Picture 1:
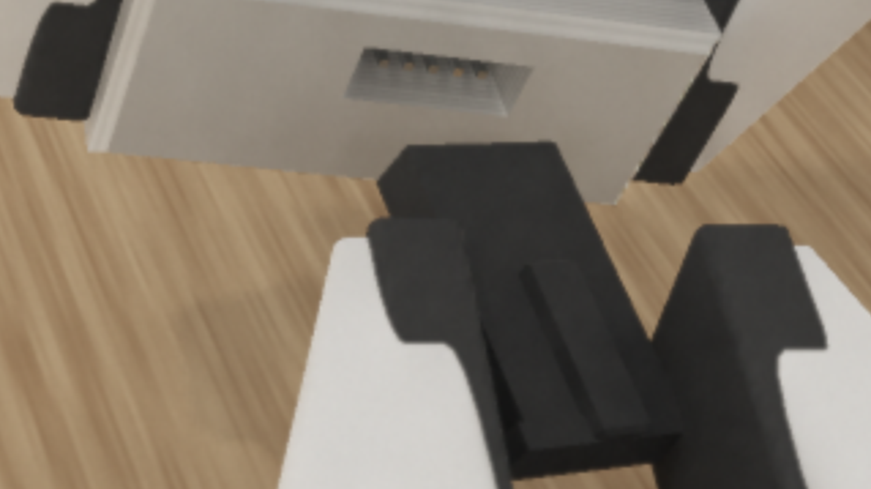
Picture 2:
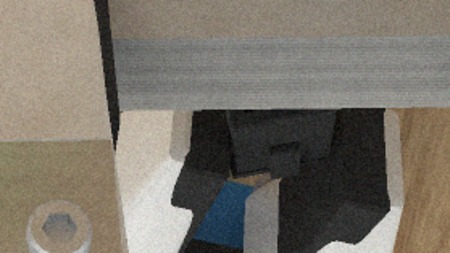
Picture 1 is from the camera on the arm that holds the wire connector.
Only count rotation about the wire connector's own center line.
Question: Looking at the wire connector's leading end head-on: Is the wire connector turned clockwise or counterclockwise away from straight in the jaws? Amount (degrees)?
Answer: counterclockwise, 19°

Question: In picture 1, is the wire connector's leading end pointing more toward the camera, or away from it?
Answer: away

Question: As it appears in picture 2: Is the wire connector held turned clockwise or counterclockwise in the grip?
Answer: counterclockwise
